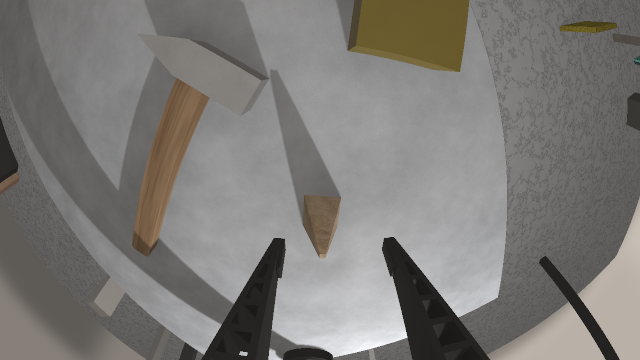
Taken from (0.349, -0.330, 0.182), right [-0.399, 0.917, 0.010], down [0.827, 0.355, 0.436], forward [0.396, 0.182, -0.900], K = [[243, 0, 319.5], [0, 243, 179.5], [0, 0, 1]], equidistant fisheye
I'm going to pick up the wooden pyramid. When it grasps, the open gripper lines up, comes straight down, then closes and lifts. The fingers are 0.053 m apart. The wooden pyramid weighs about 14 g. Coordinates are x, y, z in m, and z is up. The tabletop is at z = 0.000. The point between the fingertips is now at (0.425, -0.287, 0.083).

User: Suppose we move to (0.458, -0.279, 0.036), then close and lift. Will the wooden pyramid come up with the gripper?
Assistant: Yes.

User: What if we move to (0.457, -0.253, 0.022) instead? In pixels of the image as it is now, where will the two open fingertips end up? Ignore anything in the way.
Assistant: (319, 234) and (381, 233)

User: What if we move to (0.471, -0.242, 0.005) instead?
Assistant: (323, 237) and (378, 236)
